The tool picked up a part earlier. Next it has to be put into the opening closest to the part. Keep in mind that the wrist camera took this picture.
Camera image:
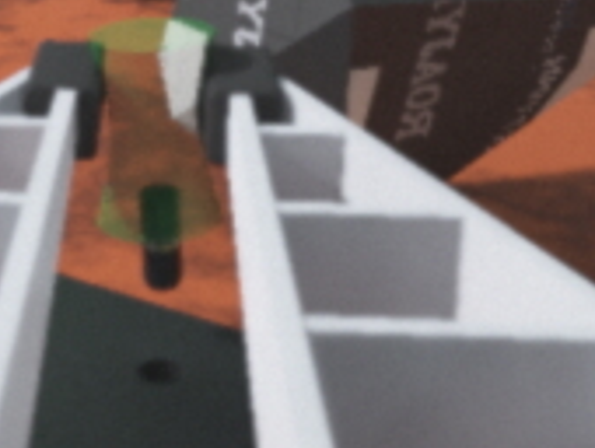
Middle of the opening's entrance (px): (161, 371)
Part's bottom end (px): (163, 284)
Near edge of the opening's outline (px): (161, 383)
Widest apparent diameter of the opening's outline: 49 px
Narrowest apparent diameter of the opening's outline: 25 px
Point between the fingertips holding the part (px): (153, 76)
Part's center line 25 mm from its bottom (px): (153, 56)
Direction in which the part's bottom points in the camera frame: [0.05, 0.98, 0.19]
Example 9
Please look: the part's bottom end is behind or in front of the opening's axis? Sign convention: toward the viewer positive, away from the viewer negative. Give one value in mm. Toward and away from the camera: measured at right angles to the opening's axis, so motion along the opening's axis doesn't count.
-7.6
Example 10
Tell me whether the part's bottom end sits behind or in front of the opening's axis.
Behind
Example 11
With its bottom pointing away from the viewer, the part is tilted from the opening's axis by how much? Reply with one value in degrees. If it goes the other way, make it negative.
0
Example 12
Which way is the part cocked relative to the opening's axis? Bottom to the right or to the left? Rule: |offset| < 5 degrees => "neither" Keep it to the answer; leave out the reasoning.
neither
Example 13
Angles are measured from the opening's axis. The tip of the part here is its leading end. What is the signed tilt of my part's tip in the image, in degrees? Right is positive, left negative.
3°
